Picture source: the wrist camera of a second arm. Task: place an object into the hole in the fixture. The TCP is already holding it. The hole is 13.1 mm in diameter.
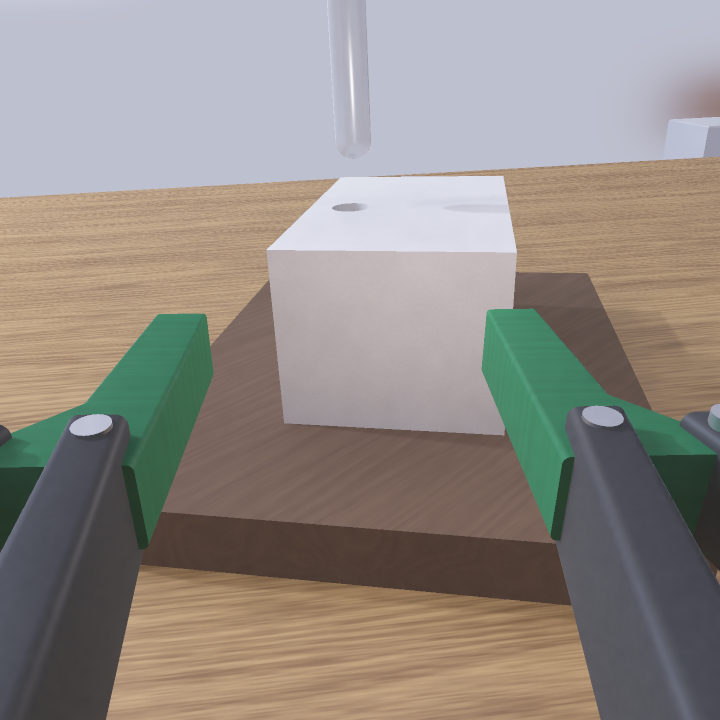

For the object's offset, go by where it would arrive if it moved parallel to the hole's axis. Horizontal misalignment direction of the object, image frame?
right

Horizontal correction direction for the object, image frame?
left

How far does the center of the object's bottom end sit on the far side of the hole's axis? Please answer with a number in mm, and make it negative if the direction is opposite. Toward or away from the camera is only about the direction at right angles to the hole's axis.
1.4

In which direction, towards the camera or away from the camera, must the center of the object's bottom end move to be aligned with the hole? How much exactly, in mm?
towards, 1.4 mm

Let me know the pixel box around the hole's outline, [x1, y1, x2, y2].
[332, 203, 369, 211]

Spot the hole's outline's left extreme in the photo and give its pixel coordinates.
[332, 208]

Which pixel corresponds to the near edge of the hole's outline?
[350, 211]

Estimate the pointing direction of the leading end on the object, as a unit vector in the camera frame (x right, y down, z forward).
[0.05, 0.90, 0.43]

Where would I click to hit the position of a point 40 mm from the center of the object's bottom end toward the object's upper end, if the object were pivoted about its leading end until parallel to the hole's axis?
[348, 27]

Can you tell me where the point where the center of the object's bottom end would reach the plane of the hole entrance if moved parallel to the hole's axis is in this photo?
[356, 206]

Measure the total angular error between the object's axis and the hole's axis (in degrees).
1°
